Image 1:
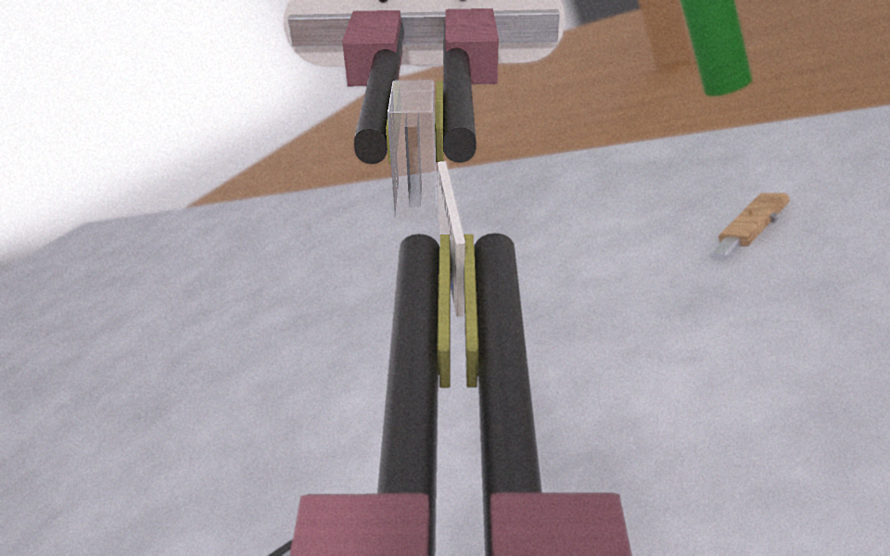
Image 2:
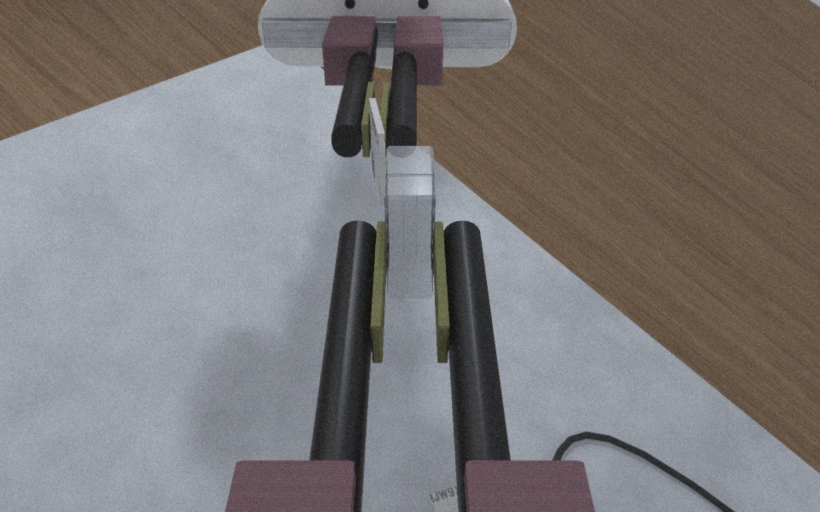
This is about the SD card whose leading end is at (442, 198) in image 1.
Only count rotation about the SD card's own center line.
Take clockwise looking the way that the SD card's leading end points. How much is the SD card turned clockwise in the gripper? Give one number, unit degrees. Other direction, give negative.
0

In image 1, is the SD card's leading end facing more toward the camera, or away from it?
Away
